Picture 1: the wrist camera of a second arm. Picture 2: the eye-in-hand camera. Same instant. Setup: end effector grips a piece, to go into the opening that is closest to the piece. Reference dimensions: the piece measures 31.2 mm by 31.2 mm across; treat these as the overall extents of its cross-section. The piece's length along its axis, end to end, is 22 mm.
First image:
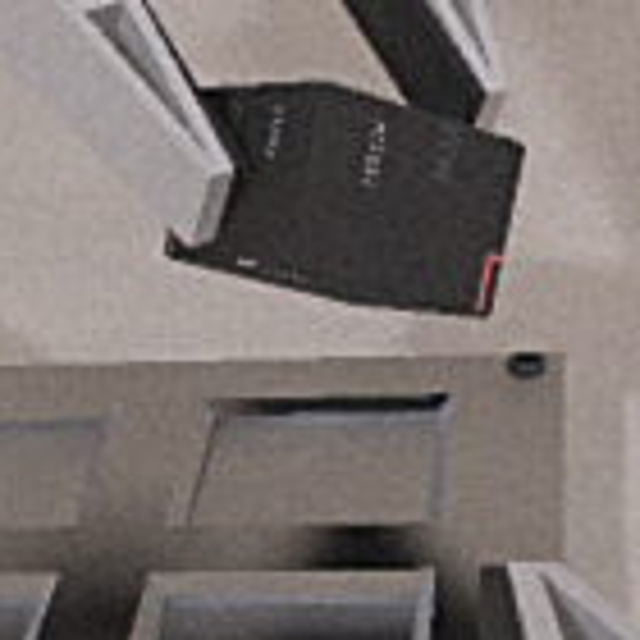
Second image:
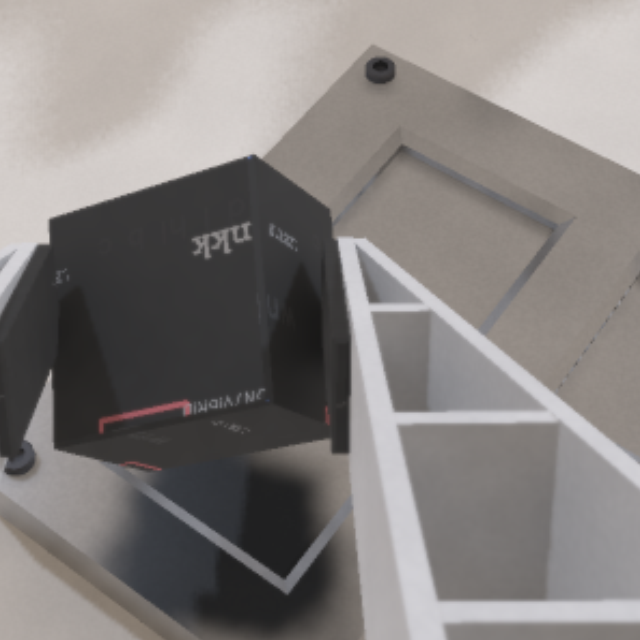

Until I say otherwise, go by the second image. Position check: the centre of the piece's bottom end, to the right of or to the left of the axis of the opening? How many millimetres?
2.1 mm left
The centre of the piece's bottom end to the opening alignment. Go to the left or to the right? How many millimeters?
2.1 mm right
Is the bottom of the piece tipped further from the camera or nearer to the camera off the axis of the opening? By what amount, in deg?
14.9 deg further
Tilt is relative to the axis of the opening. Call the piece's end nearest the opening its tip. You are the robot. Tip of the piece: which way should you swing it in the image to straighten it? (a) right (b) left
b
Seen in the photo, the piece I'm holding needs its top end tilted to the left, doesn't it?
No
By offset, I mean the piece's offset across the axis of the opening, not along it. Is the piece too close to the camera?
No.
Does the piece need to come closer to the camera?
Yes.
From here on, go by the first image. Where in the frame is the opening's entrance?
[314, 456]
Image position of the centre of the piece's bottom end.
[323, 289]
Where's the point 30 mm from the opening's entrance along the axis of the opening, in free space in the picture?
[298, 248]
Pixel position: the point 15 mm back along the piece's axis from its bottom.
[347, 172]
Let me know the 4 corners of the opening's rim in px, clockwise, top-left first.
[214, 405], [437, 400], [425, 514], [181, 517]
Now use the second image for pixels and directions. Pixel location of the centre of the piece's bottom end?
[240, 343]
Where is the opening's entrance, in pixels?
[262, 437]
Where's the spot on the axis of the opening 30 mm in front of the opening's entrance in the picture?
[255, 333]
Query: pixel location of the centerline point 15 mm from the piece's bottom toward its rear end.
[182, 317]
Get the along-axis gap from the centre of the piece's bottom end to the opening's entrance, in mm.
24.5
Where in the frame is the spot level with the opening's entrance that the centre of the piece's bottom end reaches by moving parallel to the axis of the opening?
[247, 427]
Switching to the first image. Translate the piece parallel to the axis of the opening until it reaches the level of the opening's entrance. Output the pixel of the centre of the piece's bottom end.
[335, 457]
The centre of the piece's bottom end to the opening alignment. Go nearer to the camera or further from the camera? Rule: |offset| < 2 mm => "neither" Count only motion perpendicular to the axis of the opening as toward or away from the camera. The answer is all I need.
neither
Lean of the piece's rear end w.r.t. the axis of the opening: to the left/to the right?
Right
